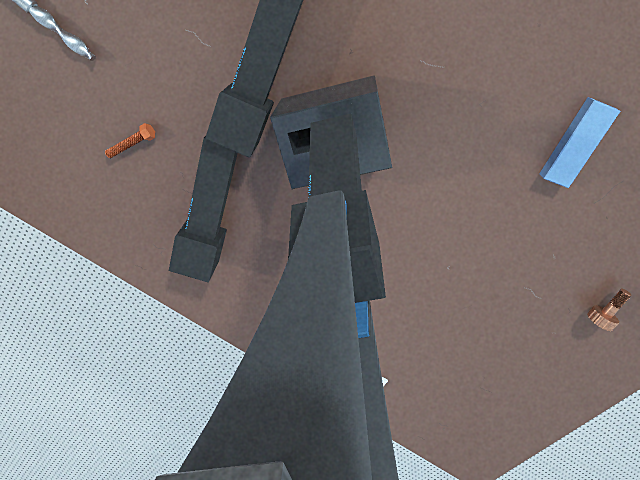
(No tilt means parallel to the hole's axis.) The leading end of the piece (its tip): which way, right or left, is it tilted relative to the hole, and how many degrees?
Left, 7°

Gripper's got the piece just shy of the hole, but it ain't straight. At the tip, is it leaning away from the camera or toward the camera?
Toward

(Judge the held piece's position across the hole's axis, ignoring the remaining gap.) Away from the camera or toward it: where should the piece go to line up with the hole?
Away from it

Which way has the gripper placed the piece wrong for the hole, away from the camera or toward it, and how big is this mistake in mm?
Toward the camera, 15.0 mm.

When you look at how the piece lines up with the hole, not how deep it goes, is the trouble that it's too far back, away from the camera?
No

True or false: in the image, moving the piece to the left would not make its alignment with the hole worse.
True
